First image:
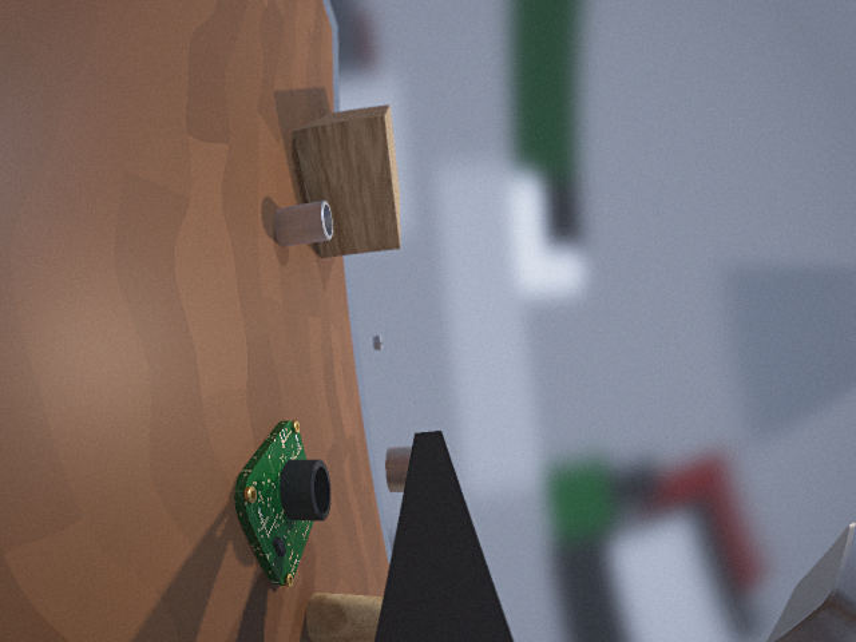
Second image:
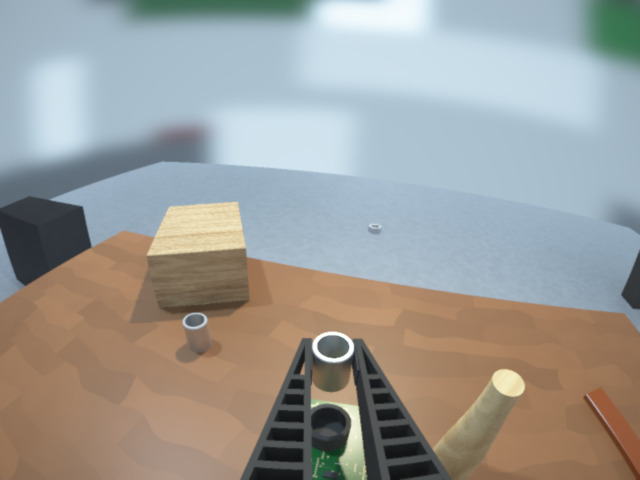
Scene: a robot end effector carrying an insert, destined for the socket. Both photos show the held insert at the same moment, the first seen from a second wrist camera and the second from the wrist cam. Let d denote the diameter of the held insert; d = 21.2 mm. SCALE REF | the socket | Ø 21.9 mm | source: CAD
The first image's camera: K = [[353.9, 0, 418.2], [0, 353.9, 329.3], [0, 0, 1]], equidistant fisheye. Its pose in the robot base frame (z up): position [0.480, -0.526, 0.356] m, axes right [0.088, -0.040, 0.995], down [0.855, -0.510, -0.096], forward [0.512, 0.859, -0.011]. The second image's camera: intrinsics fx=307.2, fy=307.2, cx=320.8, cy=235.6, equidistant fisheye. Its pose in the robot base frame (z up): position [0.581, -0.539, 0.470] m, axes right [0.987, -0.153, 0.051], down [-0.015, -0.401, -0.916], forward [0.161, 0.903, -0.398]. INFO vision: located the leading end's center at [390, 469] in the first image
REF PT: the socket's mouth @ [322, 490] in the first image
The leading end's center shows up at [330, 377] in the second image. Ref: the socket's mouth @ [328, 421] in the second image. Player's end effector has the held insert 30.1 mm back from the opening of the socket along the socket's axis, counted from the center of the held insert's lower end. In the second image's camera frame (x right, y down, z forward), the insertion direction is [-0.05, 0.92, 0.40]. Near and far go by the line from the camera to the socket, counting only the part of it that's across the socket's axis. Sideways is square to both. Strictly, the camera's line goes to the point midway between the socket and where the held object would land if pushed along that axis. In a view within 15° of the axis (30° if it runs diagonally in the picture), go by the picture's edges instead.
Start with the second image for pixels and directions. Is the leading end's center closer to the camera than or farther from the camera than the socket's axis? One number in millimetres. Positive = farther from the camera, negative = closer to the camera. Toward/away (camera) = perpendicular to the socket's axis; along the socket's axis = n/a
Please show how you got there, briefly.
The second image: leading end at [330, 377], socket at [328, 421]
The first image: leading end at [390, 469], socket at [322, 490]
Let g be the gap along the axis, d the offset away from the second image's camera, and s the offset to the right in the second image
s ≈ -1.8 mm
In the second image it looks 25.4 mm out along the axis: 0.53 g + 0.85 d + 0.01 s = 25.4
In the first image it looks 30.9 mm out along the axis: 0.95 g + 0.23 d + 0.2 s = 30.9
Solving: g = 30.2 mm, d = 11.1 mm
Final answer: 11.1

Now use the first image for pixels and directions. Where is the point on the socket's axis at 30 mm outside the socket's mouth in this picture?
[389, 488]

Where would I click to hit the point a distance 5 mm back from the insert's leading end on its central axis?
[401, 469]

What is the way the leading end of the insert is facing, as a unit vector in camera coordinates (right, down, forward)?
[-0.99, 0.09, 0.08]

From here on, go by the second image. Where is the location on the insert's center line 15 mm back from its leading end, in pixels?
[332, 360]

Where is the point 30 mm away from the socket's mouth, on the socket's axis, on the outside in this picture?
[332, 392]

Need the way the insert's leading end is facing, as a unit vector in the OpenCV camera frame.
[-0.03, 0.89, 0.46]

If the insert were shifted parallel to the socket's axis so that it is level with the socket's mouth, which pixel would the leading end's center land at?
[327, 406]

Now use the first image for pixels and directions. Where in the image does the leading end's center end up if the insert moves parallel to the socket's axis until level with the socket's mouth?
[326, 472]

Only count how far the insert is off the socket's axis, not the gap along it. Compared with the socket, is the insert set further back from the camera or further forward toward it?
Further back

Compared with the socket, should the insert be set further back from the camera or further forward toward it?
Further forward
